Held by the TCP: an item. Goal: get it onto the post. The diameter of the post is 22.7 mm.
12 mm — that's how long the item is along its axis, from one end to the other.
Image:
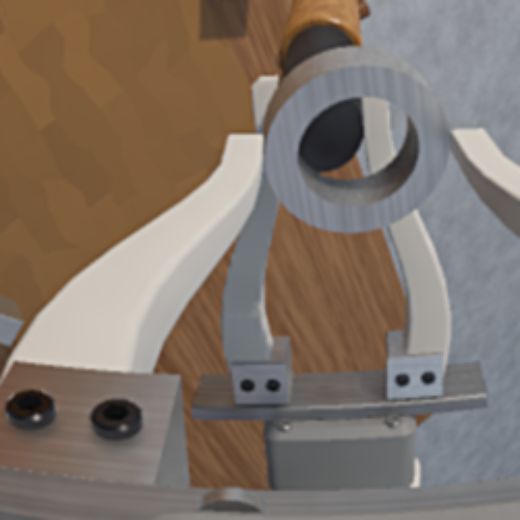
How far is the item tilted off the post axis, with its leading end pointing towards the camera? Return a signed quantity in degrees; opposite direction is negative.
2.7
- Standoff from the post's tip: 0.0108 m
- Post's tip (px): (316, 130)
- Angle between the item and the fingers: 7.5°
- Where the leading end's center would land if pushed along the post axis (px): (350, 111)
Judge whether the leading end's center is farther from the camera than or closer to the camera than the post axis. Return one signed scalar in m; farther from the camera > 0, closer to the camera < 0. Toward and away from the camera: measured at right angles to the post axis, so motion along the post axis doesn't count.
-0.0049
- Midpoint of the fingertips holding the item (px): (357, 140)
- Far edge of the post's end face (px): (316, 173)
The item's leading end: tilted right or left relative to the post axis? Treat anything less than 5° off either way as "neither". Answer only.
Left
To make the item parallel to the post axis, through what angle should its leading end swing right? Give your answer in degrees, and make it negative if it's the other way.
7.3
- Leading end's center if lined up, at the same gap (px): (315, 149)
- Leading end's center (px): (350, 129)
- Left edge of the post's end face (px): (269, 130)
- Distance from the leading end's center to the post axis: 0.0092 m
